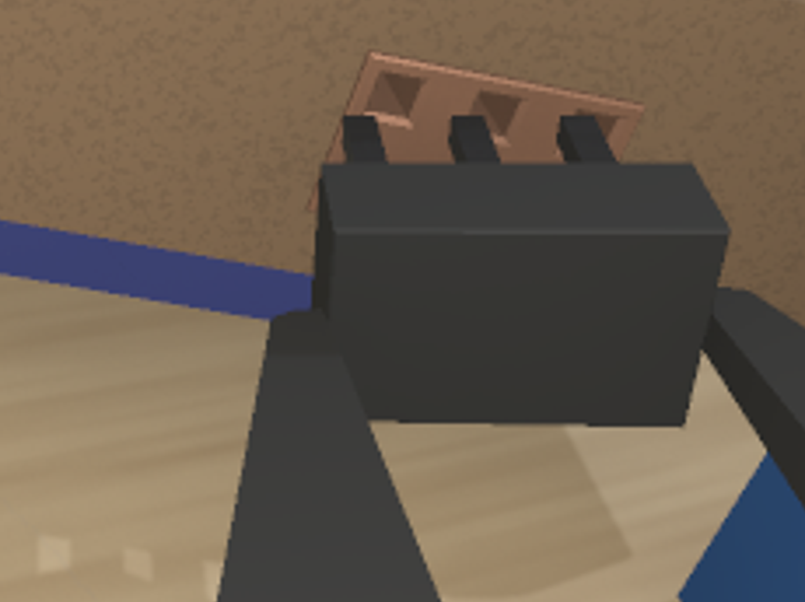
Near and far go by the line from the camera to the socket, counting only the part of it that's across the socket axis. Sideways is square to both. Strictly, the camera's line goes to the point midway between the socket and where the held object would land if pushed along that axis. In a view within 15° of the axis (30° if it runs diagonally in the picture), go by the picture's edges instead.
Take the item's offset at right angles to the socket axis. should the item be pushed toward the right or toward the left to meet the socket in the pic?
toward the right
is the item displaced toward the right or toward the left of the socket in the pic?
toward the left
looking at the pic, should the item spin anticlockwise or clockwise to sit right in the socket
clockwise
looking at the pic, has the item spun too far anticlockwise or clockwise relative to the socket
anticlockwise
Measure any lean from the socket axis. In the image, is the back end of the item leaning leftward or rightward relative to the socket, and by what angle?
Leftward, 6°
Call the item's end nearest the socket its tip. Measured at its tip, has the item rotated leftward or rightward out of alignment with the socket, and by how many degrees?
Rightward, 6°
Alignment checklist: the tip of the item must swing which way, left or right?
left
